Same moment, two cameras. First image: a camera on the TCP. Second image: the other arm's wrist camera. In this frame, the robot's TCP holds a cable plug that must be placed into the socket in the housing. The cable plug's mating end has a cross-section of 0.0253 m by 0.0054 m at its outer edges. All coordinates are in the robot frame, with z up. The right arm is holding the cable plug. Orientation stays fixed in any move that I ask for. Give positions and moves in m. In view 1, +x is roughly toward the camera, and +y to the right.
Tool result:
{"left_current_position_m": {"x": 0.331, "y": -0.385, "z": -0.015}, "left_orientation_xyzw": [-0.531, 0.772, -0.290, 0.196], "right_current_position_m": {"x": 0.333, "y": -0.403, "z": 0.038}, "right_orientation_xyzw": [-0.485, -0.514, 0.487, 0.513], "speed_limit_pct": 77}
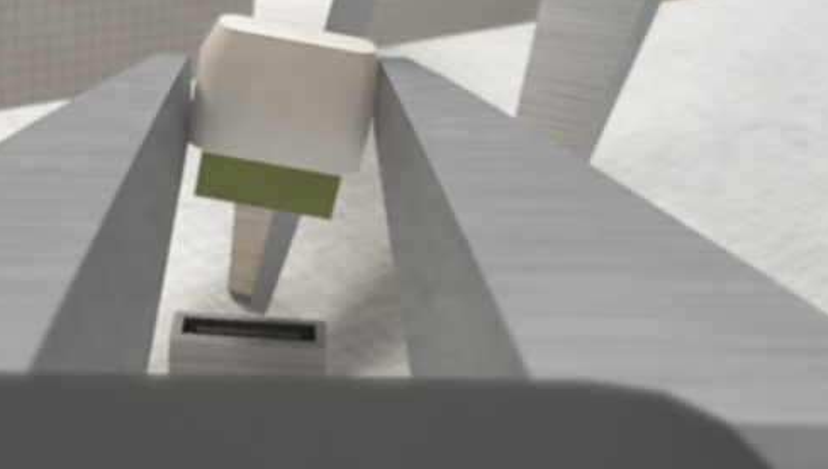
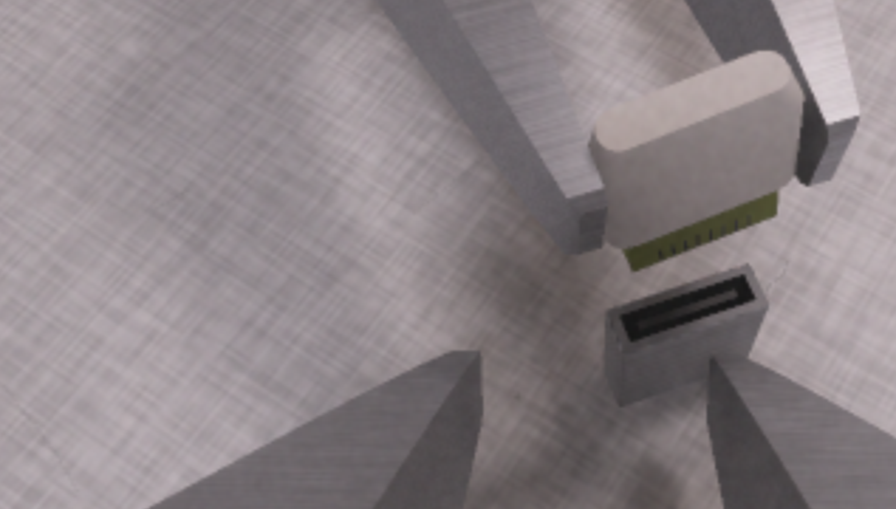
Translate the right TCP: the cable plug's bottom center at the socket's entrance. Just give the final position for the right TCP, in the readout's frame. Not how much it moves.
{"x": 0.332, "y": -0.404, "z": 0.010}
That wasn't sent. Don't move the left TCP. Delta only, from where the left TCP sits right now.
{"x": 0.000, "y": 0.000, "z": 0.000}
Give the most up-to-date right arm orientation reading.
[-0.485, -0.514, 0.487, 0.513]
